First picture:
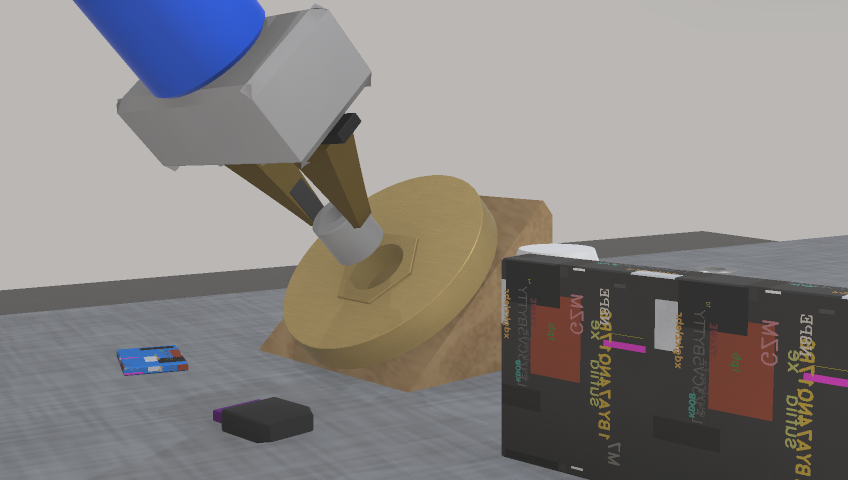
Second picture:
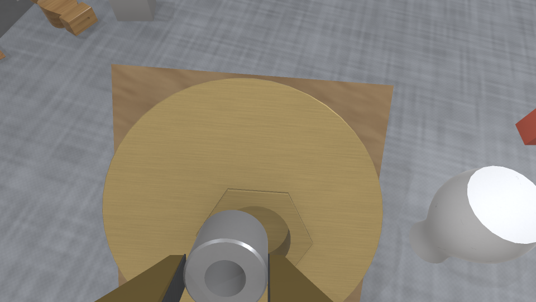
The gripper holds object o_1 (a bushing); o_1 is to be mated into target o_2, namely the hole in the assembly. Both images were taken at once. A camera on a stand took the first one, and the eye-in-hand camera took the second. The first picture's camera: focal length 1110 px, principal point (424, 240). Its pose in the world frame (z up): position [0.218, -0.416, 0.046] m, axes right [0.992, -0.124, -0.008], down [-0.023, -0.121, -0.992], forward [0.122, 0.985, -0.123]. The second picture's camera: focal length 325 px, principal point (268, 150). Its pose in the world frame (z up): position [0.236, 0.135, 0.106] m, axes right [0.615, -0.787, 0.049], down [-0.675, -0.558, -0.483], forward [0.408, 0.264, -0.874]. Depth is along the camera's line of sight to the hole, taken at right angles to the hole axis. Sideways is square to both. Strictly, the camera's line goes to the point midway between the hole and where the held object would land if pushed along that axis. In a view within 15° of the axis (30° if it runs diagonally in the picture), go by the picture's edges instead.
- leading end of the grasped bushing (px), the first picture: (359, 245)
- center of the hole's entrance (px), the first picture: (376, 266)
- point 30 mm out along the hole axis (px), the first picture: (345, 227)
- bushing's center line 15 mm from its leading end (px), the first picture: (344, 225)
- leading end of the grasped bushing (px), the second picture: (232, 242)
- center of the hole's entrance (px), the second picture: (254, 240)
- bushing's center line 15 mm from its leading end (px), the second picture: (228, 263)
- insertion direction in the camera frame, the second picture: [0.00, -0.23, 0.97]
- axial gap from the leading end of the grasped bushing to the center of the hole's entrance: 11 mm
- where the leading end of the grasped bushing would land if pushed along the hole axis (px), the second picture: (235, 230)
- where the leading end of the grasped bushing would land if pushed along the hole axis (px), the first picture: (370, 259)
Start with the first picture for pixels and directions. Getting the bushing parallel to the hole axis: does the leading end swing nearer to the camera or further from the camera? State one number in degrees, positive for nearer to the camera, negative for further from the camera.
0.0
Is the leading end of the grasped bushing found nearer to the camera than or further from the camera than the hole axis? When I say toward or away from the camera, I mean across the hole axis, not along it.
further
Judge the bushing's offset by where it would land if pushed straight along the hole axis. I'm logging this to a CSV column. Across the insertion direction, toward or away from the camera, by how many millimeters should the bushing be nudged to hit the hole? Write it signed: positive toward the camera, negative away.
10
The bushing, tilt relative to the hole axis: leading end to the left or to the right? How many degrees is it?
0.0°
